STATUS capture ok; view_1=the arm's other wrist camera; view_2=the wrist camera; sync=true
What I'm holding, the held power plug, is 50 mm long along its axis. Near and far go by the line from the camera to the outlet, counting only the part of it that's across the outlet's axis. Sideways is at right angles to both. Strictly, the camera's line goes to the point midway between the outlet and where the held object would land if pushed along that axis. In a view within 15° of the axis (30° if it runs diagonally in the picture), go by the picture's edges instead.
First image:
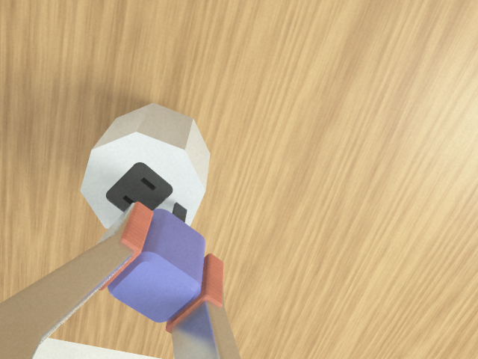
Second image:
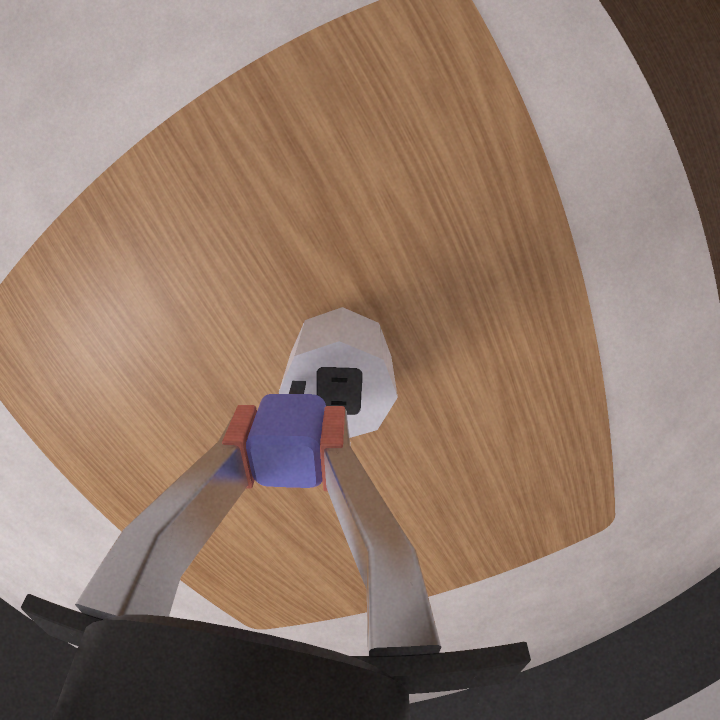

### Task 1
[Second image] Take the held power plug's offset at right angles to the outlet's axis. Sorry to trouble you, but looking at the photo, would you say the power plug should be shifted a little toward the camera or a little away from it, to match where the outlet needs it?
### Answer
toward
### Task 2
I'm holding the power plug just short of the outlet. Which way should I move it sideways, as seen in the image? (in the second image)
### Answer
Right.
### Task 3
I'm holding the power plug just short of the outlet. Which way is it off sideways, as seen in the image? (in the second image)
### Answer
Left.
